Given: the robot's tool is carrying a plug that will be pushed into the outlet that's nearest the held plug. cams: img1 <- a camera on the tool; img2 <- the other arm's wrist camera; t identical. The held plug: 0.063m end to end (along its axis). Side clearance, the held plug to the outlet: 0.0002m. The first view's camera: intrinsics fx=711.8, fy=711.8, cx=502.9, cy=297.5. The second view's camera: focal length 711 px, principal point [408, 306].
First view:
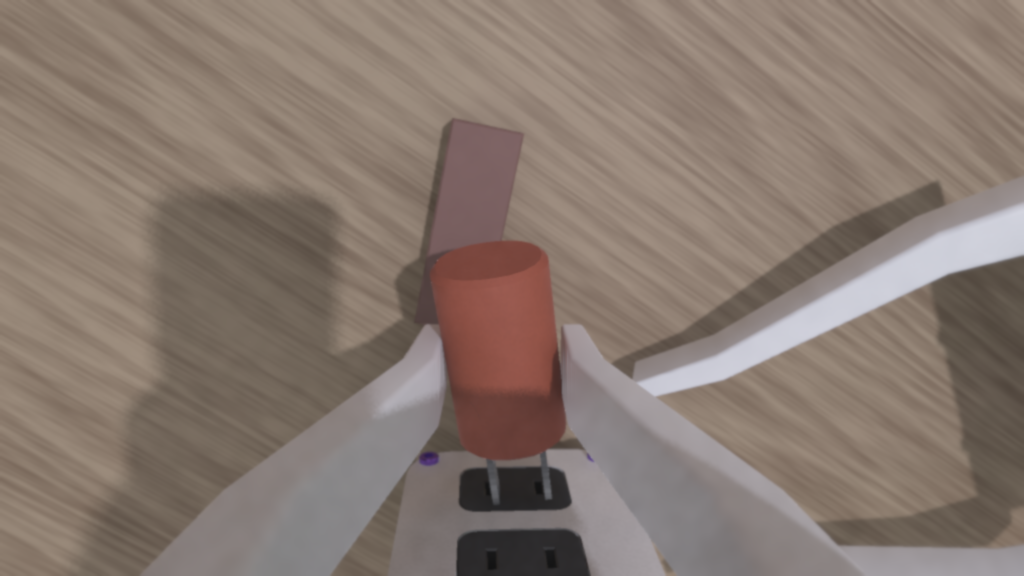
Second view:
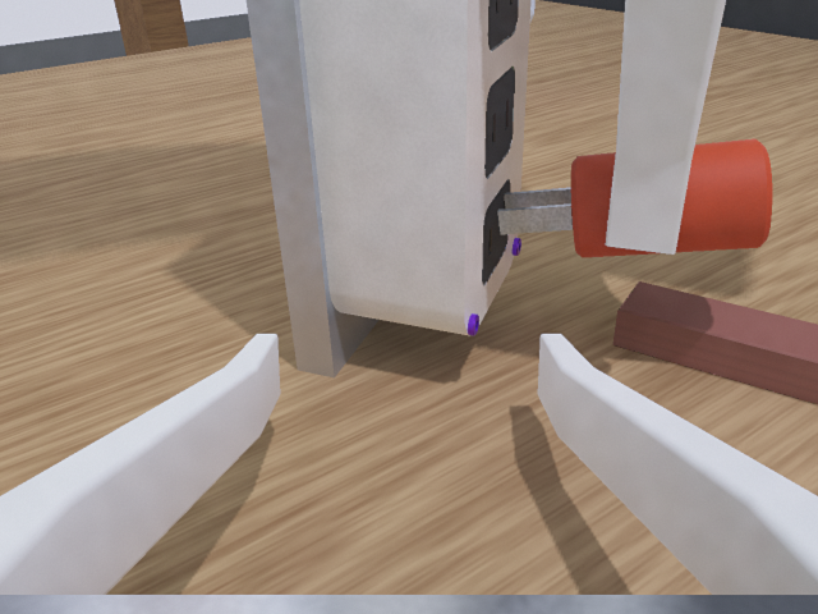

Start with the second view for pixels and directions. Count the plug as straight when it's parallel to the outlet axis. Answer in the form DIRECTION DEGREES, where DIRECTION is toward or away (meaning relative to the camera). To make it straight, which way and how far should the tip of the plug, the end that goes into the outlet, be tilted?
away 3.3

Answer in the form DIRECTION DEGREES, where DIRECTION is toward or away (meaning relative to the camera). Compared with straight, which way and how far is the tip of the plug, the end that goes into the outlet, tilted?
toward 3.3

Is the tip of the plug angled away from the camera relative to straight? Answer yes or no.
no

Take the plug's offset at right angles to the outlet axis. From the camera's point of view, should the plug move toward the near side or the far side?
Toward the far side.

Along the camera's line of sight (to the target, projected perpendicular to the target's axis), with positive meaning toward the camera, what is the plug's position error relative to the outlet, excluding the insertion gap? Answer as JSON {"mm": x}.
{"mm": 4.2}

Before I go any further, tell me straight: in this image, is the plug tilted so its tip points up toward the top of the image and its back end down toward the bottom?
No

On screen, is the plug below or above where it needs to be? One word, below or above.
above
